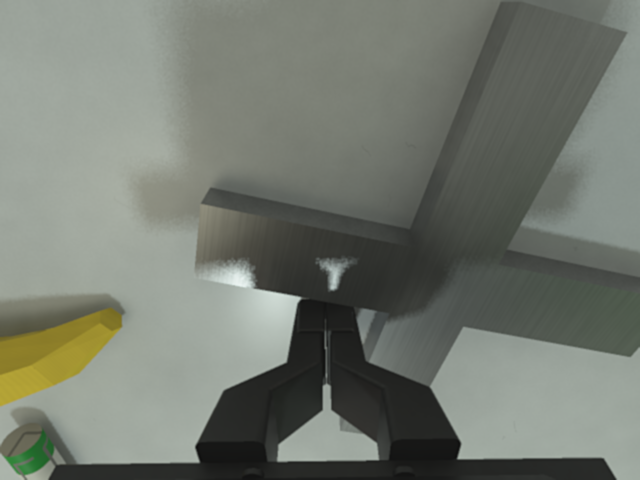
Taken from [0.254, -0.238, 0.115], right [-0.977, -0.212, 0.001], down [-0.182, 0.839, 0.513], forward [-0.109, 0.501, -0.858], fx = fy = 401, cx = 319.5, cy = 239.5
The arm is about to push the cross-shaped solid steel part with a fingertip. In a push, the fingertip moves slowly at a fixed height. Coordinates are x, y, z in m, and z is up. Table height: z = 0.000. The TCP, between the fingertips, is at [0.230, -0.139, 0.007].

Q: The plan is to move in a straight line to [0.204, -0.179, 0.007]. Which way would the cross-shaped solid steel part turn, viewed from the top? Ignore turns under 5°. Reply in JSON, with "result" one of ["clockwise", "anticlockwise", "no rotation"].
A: {"result": "clockwise"}

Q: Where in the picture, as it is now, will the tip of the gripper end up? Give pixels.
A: [433, 248]

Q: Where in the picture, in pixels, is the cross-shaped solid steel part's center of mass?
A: [437, 279]
